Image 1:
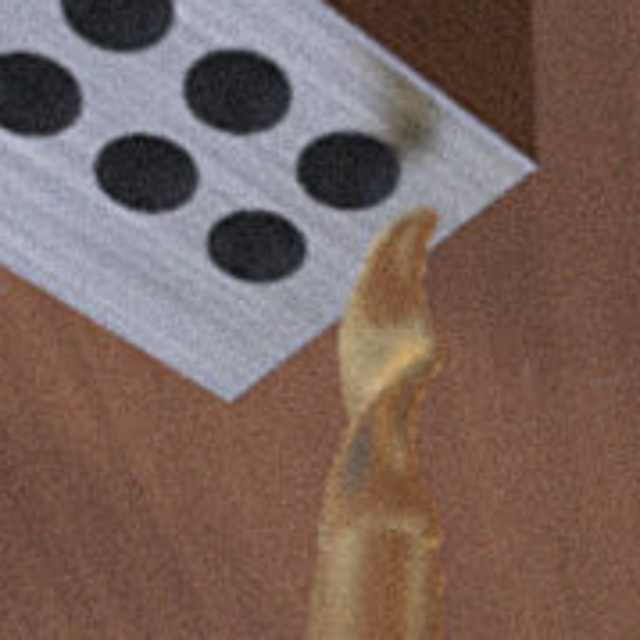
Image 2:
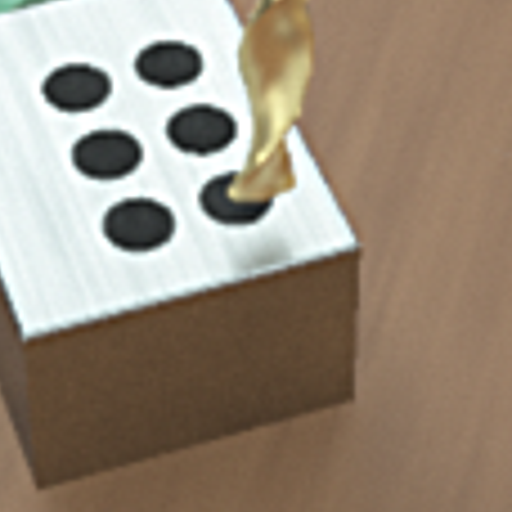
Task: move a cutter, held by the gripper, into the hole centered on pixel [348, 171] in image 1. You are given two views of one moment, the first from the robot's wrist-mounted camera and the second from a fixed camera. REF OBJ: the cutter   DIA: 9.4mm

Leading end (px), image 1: [401, 240]
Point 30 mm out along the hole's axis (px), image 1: [336, 415]
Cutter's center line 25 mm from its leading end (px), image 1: [390, 405]
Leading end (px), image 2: [262, 188]
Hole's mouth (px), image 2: [236, 198]
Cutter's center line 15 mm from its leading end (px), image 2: [271, 90]
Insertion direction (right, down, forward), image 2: [0.06, 0.73, 0.69]
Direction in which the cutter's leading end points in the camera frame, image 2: [-0.03, 0.84, 0.54]
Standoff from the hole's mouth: 6.5 mm
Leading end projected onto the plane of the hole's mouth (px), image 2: [262, 224]
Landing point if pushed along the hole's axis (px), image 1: [402, 191]

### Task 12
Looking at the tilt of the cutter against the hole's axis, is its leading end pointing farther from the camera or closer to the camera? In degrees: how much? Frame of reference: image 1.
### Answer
11° farther

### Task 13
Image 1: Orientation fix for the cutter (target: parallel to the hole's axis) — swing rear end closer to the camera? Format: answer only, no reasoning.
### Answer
No

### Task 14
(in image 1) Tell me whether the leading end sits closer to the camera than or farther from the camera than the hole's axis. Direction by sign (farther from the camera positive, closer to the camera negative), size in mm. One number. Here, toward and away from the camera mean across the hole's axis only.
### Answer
+2.2

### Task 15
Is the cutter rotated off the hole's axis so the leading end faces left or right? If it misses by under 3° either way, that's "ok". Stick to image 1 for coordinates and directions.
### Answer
ok

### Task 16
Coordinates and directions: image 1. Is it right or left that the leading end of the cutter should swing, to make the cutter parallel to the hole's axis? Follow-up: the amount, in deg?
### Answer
2° left

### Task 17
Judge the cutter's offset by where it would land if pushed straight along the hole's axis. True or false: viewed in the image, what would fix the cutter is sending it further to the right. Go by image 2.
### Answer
False
